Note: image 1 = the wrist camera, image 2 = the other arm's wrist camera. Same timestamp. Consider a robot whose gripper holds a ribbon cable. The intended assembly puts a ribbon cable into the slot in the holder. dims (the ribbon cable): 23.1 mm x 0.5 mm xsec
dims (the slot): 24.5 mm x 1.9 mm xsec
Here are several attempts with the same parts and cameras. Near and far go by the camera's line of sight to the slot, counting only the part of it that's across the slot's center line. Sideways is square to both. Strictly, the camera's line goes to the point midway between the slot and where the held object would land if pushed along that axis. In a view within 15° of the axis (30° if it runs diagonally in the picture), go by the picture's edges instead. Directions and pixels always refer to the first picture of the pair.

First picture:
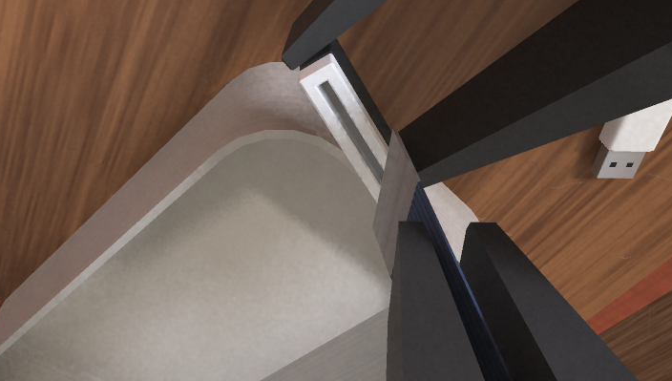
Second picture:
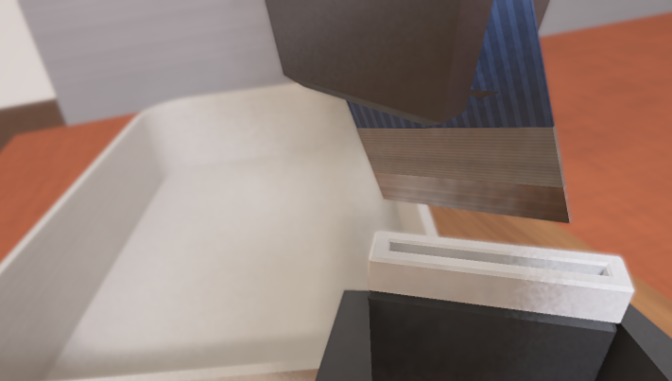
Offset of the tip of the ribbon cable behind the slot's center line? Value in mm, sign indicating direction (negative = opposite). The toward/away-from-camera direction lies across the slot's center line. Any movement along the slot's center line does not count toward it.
3.9
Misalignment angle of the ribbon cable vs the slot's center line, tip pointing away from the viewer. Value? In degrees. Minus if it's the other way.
-20
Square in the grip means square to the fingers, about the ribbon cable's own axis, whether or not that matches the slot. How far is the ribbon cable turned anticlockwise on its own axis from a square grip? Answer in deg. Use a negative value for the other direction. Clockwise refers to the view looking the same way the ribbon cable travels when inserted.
-2
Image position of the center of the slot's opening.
[360, 144]
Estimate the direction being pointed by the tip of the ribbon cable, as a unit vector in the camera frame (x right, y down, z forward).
[-0.17, -0.72, 0.68]
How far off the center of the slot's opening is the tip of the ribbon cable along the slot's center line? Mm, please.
6.8 mm

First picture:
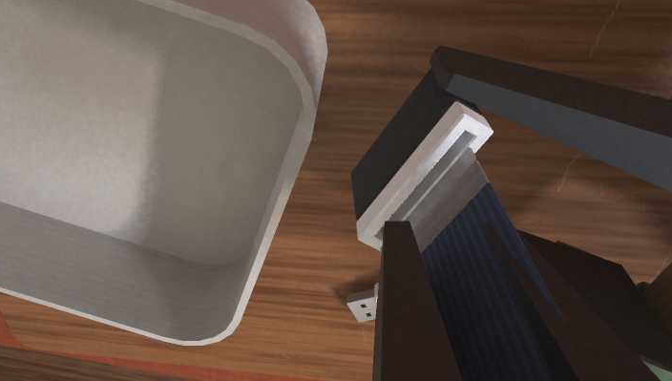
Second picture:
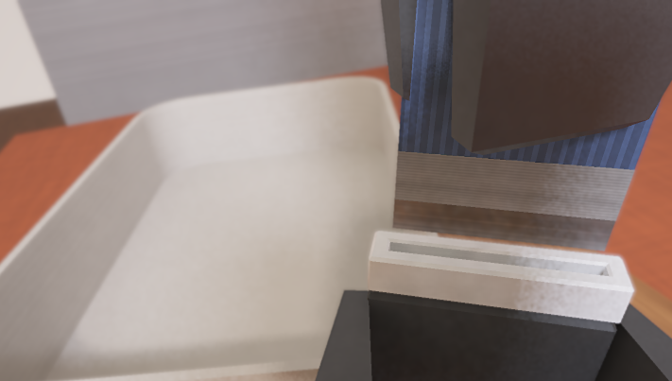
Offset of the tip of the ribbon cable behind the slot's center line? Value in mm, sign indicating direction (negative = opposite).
0.3
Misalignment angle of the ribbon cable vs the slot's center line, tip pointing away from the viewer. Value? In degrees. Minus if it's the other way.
0
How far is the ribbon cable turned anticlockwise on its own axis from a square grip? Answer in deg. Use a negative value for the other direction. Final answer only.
-31
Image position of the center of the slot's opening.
[421, 190]
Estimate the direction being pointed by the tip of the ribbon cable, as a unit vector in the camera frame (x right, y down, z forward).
[0.05, -0.50, 0.87]
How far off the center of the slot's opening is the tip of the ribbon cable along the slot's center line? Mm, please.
2.6 mm

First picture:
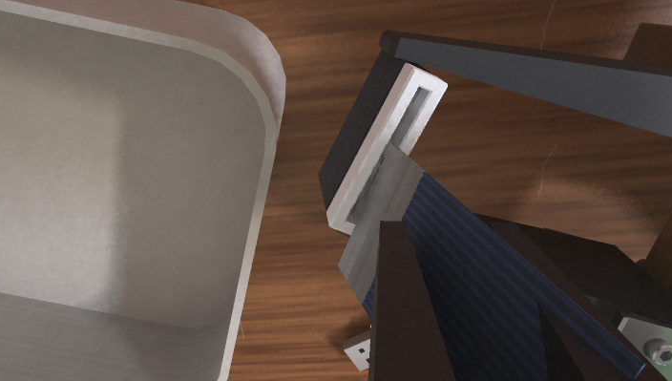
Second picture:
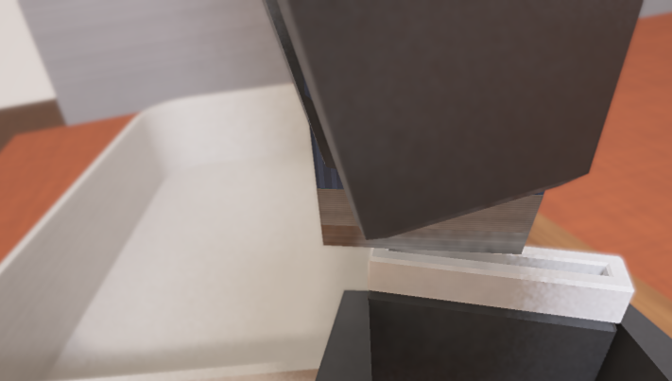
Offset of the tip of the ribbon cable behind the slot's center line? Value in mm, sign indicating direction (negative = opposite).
5.9
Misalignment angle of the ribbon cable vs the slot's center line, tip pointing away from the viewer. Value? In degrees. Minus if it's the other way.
-12
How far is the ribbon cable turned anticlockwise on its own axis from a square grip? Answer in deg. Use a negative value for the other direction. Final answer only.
-20
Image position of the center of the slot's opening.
[386, 159]
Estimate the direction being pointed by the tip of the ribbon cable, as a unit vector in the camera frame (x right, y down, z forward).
[-0.28, -0.43, 0.86]
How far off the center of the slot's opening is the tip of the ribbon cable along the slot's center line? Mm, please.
0.4 mm

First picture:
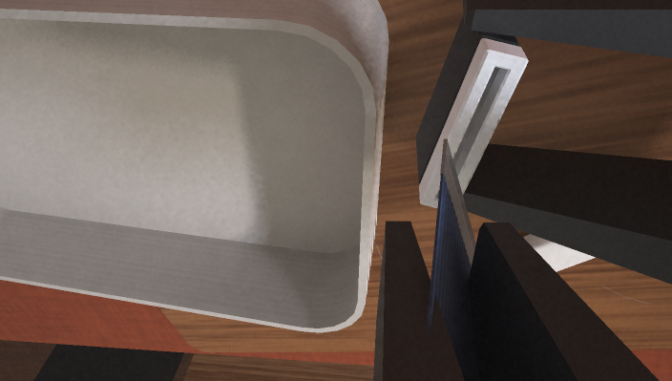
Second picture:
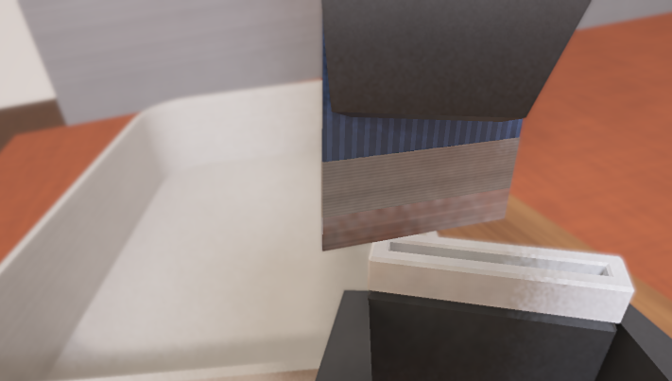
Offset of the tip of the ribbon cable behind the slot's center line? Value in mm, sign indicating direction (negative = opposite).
8.8
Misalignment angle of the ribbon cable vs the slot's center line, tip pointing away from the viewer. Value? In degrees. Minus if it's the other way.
4
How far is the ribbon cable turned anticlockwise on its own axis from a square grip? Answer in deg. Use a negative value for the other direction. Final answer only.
21
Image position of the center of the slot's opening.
[469, 140]
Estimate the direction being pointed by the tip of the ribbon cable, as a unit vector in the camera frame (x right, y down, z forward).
[0.29, -0.50, 0.81]
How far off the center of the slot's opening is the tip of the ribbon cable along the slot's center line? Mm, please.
3.6 mm
